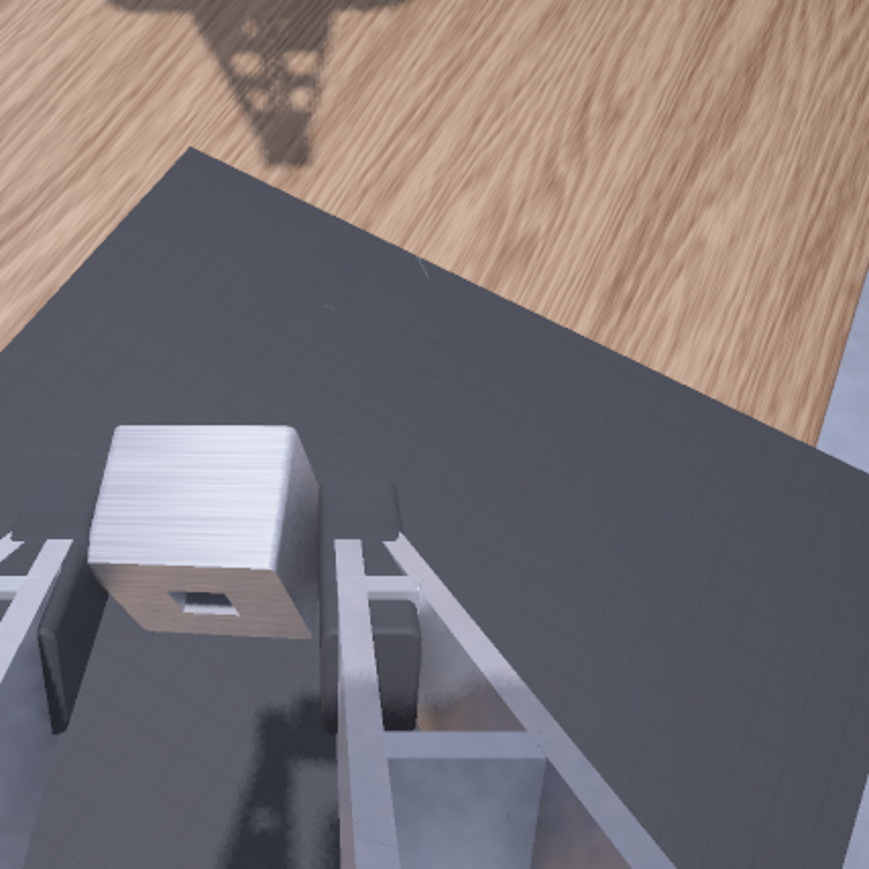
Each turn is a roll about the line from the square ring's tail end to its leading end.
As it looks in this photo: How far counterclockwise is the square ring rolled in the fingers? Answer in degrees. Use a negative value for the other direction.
11
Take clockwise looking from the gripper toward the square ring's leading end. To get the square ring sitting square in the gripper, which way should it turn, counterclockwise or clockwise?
Clockwise
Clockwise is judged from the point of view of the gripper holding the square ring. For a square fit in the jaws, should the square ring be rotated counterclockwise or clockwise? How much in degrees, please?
11° clockwise
